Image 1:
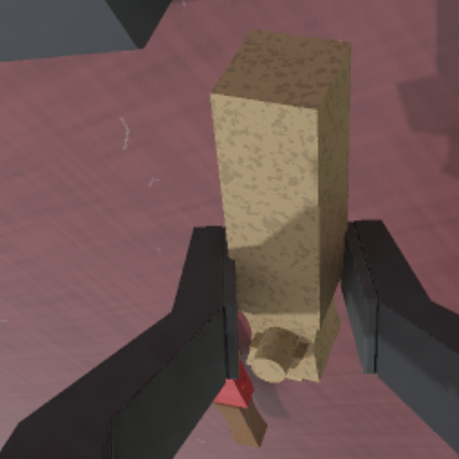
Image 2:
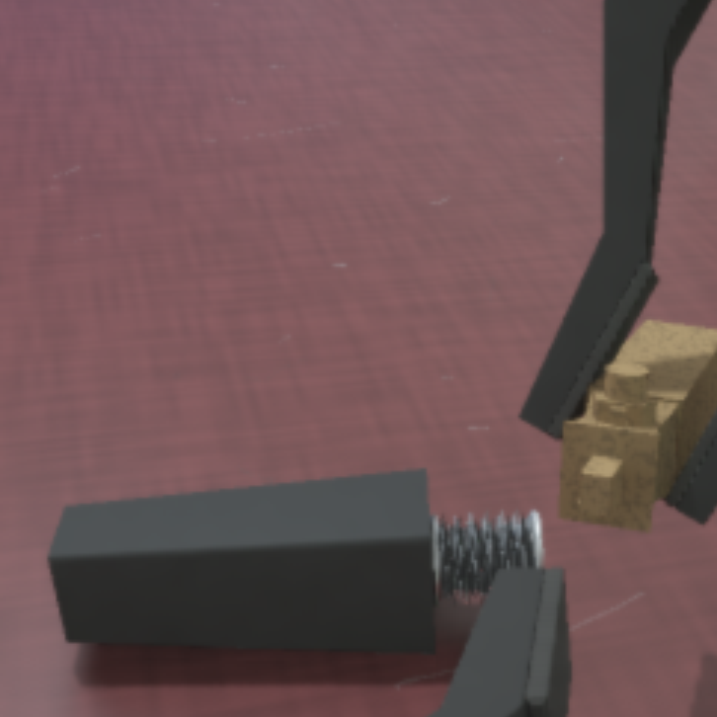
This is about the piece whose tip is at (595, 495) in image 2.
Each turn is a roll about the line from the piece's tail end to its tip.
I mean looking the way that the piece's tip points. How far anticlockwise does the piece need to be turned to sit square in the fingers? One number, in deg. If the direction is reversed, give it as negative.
22

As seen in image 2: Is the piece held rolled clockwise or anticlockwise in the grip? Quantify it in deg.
22 degrees anticlockwise

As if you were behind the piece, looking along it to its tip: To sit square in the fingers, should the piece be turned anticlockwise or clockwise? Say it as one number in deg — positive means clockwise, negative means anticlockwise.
-22
